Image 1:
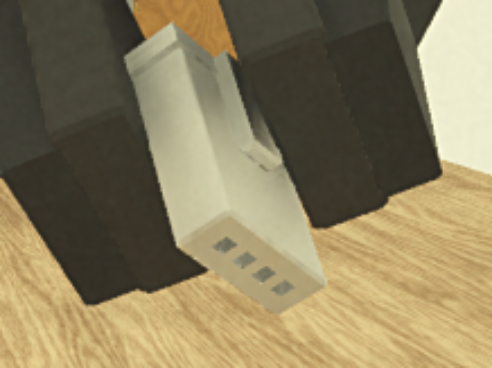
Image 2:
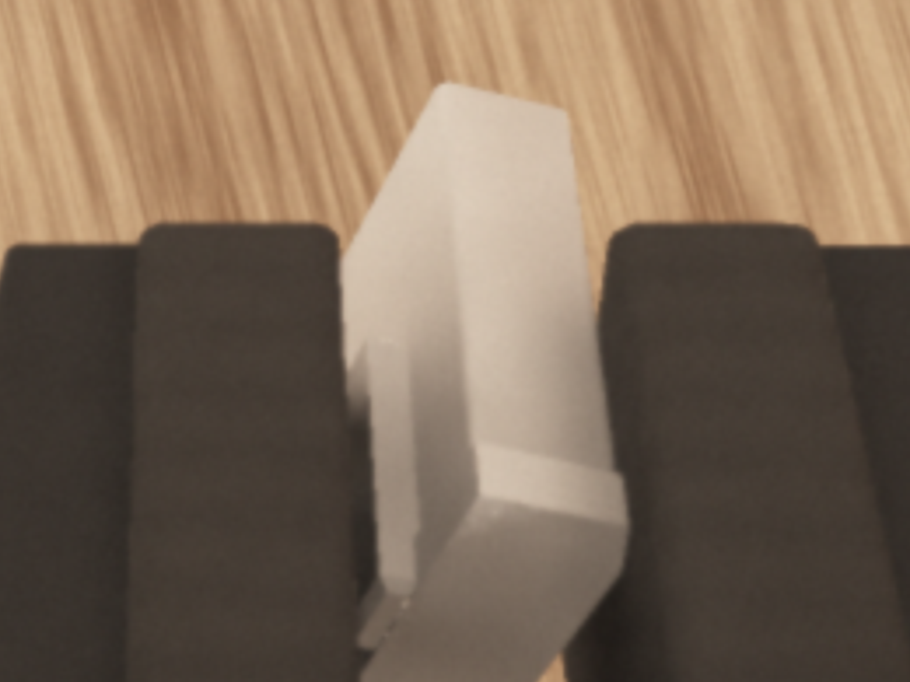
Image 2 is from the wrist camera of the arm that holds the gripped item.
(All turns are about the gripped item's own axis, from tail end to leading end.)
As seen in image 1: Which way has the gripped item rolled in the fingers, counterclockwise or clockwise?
counterclockwise
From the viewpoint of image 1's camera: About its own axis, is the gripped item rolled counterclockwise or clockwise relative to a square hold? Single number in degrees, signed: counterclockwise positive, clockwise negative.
19
